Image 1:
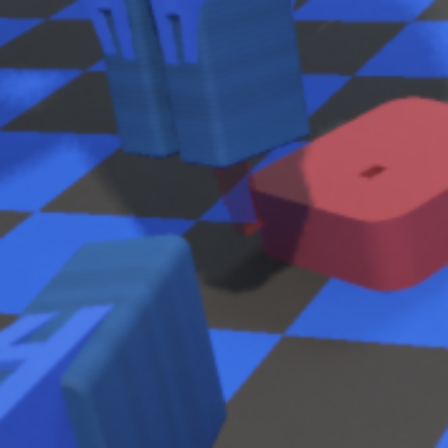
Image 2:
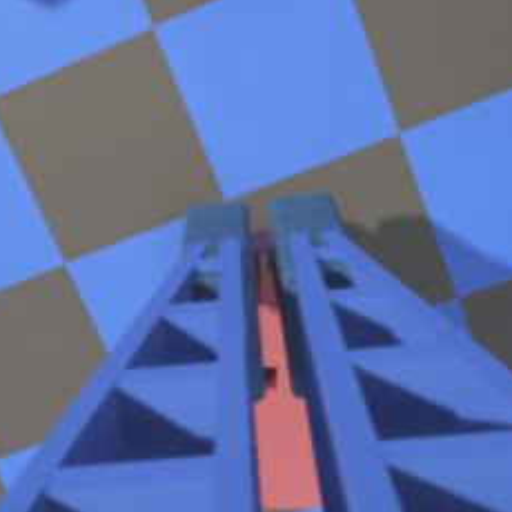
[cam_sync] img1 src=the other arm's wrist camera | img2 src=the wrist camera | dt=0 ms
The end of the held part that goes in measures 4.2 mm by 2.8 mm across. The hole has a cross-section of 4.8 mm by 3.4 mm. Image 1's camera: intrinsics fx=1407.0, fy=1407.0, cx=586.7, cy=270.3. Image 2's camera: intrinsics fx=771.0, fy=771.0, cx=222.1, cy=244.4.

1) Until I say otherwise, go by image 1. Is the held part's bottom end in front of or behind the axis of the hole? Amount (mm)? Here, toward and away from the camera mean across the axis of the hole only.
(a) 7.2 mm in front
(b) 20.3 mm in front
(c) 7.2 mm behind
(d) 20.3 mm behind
b

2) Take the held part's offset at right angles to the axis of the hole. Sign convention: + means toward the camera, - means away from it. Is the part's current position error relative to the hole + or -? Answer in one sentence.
The error is +.

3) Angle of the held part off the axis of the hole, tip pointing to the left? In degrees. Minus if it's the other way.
-4
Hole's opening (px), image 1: (372, 171)
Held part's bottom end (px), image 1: (250, 229)
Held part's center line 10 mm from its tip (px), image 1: (234, 177)
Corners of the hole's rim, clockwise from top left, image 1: (357, 174), (374, 164), (387, 167), (370, 177)
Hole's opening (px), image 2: (269, 378)
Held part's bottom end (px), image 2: (260, 238)
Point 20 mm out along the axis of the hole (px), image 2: (268, 426)
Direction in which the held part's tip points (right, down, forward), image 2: [0.01, -0.24, 0.97]
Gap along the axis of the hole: 2.6 mm
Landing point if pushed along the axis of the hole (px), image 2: (260, 235)
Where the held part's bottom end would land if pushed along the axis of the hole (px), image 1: (253, 242)

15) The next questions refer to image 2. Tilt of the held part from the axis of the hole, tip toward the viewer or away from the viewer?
Away

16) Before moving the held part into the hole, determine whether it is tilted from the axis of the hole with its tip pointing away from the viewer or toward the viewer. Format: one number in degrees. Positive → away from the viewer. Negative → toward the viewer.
3
